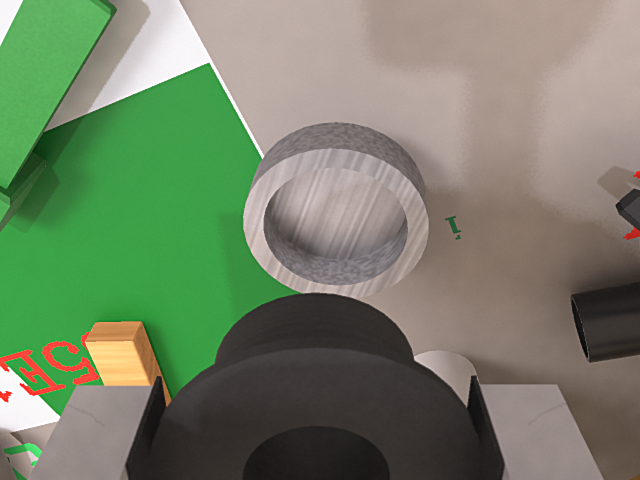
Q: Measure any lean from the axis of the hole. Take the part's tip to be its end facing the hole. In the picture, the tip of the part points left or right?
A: left

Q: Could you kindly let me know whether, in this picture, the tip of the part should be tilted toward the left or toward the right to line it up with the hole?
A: The tip should be tilted toward the right.

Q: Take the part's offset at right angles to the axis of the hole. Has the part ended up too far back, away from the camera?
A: No

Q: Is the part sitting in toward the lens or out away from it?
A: in

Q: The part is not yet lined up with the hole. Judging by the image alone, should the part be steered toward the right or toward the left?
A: Toward the right

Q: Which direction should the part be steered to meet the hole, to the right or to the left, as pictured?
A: It should be steered to the right.

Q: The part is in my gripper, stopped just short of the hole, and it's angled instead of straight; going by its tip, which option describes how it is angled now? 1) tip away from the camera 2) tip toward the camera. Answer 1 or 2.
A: 1

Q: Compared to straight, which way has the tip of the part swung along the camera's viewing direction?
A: Away from the camera

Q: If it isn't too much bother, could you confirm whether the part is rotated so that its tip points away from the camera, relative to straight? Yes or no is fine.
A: Yes
